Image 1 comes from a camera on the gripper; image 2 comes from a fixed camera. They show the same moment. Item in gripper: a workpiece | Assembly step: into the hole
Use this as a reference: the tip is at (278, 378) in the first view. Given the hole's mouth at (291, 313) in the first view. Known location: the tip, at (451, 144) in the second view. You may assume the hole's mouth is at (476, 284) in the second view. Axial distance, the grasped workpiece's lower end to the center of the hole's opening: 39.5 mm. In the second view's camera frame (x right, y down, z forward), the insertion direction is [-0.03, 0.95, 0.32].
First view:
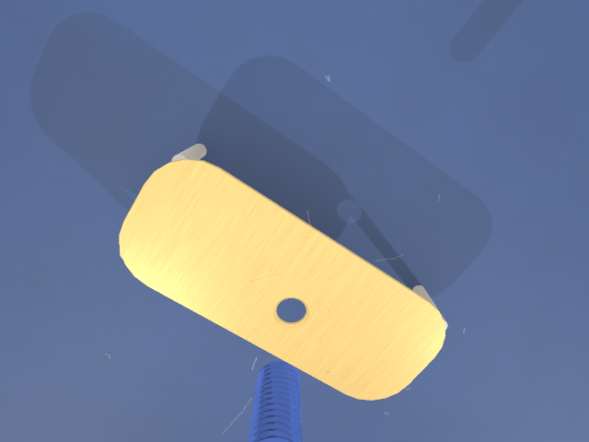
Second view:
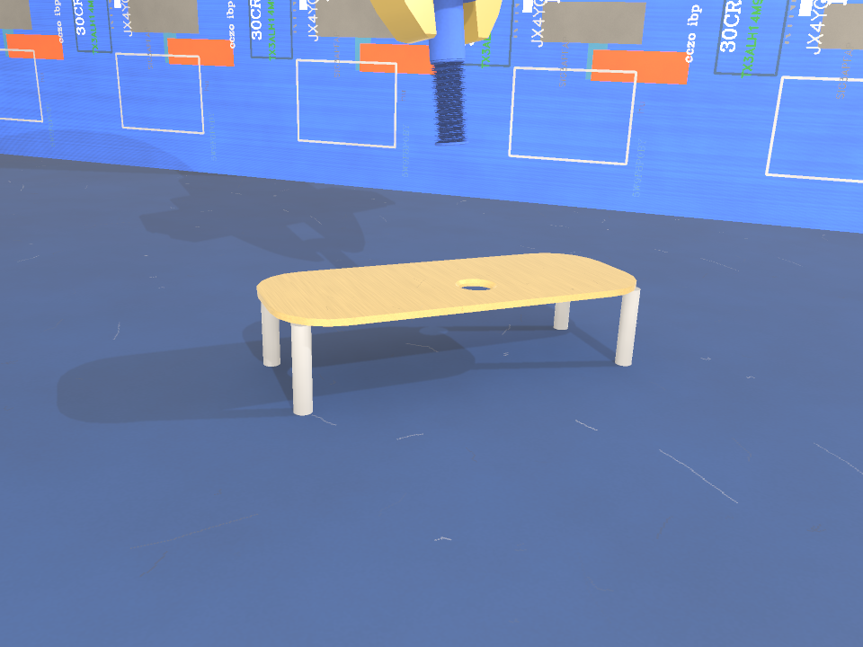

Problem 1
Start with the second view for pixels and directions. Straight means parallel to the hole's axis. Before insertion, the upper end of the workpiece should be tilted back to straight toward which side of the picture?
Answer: Right
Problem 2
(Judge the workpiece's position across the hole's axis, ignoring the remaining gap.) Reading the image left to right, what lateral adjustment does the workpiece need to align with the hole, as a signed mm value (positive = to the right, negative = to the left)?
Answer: +9 mm
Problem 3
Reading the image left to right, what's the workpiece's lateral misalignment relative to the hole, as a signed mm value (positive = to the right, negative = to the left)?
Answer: -9 mm
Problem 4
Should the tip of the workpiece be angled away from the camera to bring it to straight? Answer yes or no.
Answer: yes
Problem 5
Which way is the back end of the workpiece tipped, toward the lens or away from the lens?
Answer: Away from the lens
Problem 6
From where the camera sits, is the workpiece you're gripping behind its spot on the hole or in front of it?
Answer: Behind
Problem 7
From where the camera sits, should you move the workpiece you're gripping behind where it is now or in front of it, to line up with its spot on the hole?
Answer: In front
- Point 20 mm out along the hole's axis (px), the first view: (290, 352)
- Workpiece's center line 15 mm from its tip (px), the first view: (275, 429)
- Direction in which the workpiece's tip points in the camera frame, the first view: [-0.01, -0.23, 0.97]
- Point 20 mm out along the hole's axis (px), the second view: (479, 216)
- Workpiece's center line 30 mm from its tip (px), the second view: (446, 30)
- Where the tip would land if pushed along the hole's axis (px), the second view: (446, 281)
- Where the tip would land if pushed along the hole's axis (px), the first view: (283, 290)
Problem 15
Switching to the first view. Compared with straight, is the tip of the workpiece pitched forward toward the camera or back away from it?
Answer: The tip is pitched back away from the camera.
